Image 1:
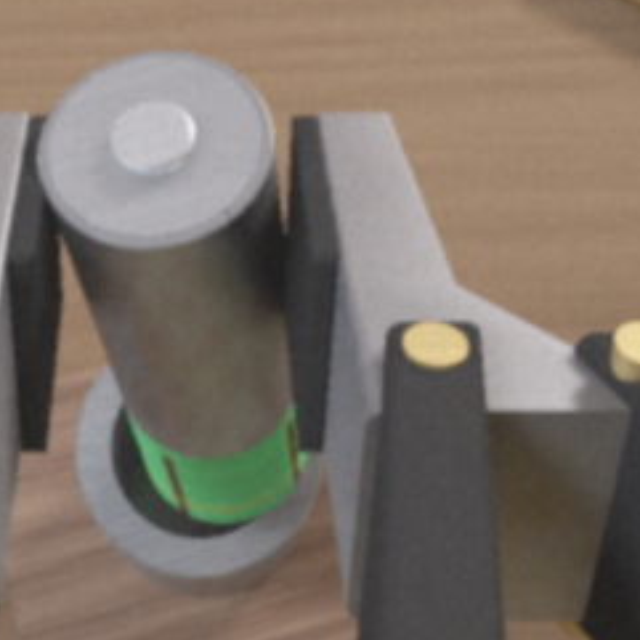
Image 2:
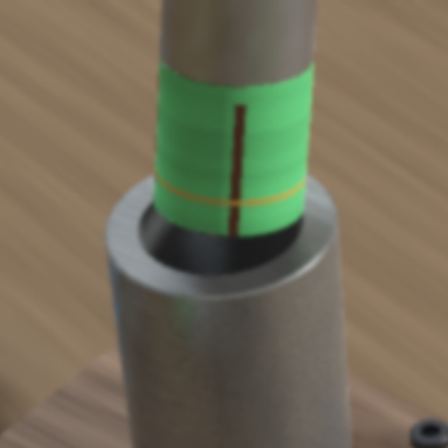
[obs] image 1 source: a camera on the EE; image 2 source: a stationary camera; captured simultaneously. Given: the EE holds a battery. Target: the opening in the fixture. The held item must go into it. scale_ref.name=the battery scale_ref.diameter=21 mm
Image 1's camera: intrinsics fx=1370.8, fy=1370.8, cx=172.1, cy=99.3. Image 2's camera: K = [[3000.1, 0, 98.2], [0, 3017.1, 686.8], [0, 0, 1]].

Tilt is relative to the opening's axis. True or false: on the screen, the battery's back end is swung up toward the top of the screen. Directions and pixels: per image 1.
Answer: True
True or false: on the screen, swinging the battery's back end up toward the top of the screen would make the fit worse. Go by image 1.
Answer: True
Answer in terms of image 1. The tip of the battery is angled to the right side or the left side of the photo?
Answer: It is angled to the right side.
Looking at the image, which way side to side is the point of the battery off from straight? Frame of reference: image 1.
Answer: Right
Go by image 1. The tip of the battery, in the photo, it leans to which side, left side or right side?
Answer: right
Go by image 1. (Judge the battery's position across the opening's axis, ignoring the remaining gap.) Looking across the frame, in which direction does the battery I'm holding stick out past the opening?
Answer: To the right.
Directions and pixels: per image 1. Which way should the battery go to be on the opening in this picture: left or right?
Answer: left
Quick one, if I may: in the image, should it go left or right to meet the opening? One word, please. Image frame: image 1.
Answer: left
